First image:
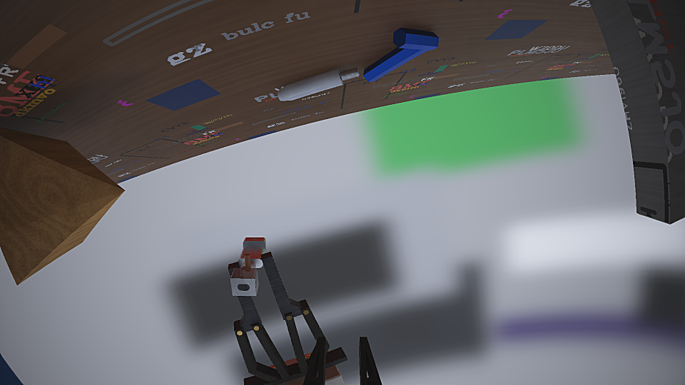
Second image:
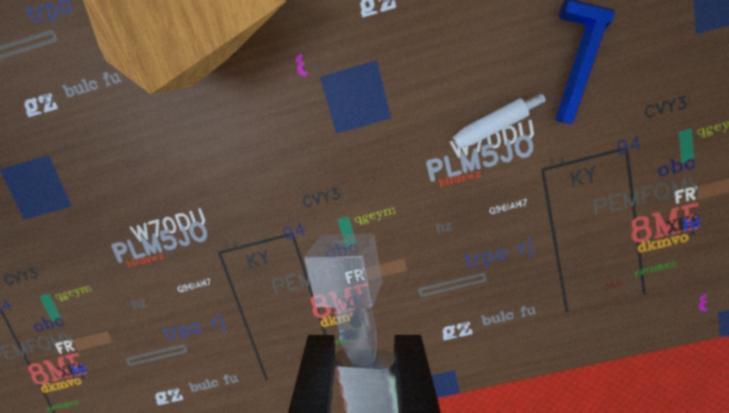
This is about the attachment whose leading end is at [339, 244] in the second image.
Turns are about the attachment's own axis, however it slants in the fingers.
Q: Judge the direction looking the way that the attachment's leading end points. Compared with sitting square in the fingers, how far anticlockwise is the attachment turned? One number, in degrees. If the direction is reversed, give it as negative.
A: 15
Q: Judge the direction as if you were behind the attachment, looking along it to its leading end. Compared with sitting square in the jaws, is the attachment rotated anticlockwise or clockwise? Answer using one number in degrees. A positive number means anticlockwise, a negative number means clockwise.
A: 15
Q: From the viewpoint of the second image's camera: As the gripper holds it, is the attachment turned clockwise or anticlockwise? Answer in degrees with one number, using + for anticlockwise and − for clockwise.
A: -15
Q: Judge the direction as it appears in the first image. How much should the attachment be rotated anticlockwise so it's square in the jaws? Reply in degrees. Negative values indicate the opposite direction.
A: 15
